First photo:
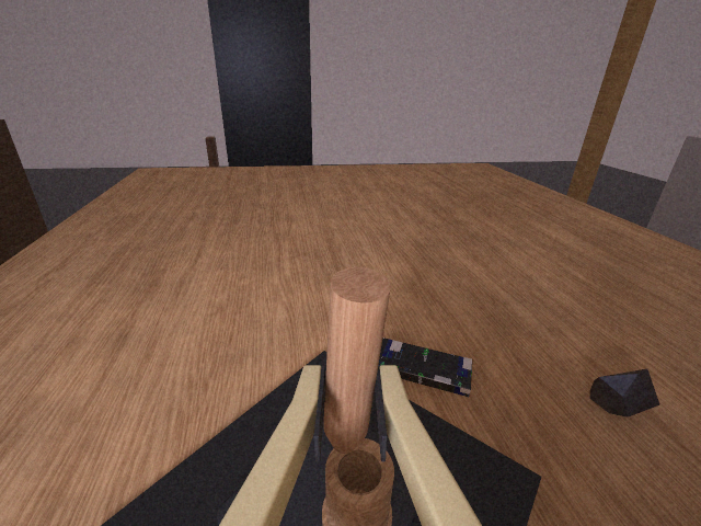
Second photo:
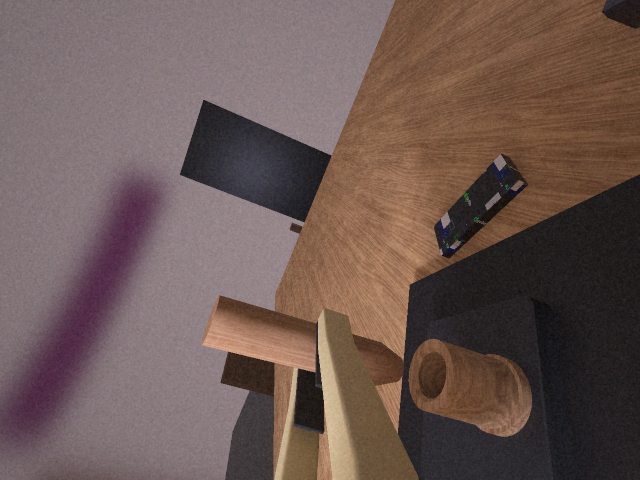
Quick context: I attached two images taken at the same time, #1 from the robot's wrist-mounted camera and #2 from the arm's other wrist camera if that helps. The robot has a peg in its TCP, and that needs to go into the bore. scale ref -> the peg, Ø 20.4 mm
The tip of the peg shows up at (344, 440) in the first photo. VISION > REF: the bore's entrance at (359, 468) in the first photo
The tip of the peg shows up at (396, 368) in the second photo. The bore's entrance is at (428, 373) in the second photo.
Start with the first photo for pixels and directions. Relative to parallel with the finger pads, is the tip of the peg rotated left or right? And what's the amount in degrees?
left, 4°
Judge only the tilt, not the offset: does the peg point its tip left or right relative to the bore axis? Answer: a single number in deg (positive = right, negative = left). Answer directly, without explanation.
-3
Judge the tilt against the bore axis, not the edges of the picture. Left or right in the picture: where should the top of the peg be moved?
Left
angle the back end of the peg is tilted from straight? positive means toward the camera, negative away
+5°
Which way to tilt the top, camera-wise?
Away from the camera.
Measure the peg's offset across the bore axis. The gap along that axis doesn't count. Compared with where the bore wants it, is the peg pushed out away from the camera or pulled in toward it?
Pushed out
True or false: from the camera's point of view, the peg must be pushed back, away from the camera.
False
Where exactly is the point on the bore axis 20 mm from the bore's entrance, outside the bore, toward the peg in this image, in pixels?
(361, 440)
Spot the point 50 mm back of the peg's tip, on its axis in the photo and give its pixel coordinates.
(351, 368)
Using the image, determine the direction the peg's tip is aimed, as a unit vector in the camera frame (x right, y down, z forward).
[-0.07, 0.84, 0.53]
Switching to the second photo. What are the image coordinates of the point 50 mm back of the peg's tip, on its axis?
(303, 344)
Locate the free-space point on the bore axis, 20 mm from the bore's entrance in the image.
(392, 362)
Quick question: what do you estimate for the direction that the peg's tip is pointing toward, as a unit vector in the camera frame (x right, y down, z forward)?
[0.89, 0.34, 0.31]
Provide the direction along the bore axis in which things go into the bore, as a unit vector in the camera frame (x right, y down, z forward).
[0.92, 0.34, 0.21]
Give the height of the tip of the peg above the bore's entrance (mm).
11.9 mm
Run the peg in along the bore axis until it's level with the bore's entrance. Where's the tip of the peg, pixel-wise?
(416, 375)
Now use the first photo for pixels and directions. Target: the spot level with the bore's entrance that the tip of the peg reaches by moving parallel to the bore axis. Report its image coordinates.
(343, 456)
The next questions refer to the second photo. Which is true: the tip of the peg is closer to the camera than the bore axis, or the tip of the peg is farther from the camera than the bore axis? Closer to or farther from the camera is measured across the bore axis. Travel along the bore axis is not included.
farther
